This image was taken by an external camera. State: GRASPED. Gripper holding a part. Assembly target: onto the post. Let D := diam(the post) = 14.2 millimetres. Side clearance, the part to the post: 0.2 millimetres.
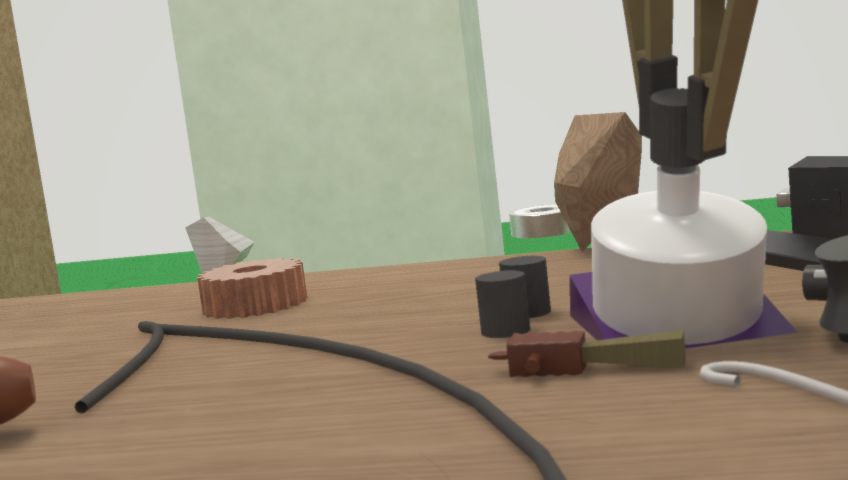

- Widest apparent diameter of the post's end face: 44 px
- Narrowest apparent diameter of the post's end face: 16 px
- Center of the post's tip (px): (678,167)

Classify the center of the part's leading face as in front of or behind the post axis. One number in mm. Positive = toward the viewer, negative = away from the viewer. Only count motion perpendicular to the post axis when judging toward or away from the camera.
-3
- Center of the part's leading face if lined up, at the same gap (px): (678,160)
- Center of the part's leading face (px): (678,157)
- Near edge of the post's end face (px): (678,176)
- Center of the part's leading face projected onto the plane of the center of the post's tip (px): (677,165)
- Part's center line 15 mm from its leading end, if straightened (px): (678,115)

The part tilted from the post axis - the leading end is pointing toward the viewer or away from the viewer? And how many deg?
0°
